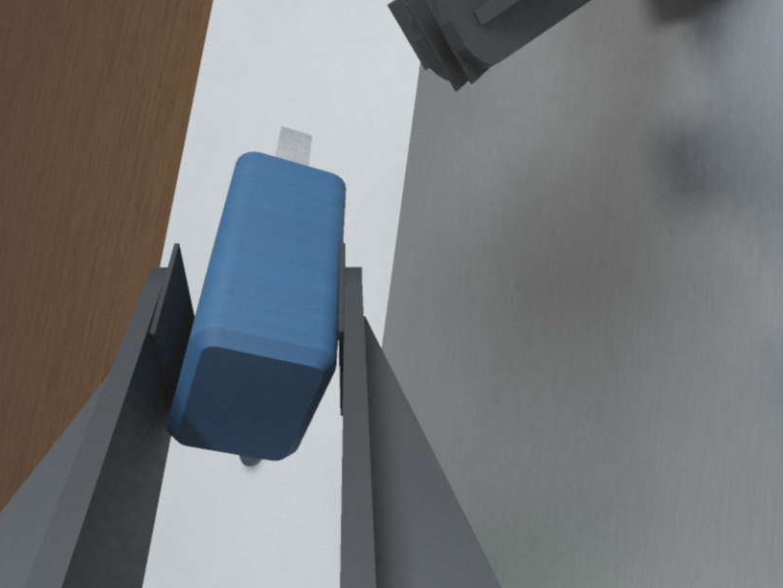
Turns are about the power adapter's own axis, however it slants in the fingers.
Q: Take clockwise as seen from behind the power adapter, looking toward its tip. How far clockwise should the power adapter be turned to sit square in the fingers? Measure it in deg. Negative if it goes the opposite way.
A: -18.0
